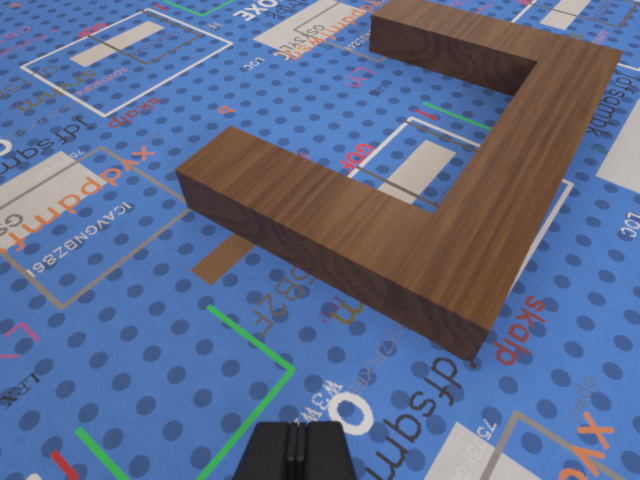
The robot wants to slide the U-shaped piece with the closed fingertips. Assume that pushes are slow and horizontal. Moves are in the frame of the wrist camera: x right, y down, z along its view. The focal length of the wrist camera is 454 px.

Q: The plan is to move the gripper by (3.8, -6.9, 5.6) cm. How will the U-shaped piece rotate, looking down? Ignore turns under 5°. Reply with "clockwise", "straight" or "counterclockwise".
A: straight

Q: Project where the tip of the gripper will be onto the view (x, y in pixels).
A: (411, 186)
